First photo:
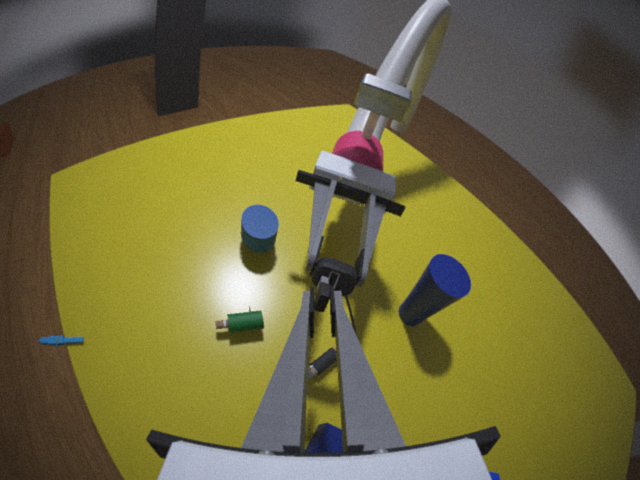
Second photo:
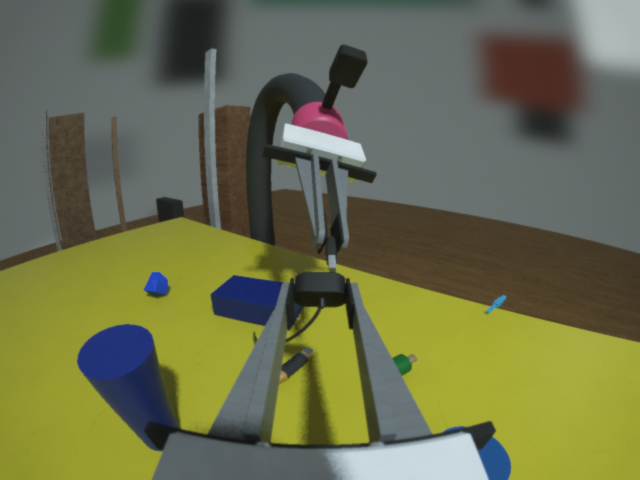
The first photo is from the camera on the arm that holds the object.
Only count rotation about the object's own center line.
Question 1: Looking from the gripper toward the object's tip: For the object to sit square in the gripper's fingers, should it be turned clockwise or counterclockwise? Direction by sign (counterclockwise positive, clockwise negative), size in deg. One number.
+20
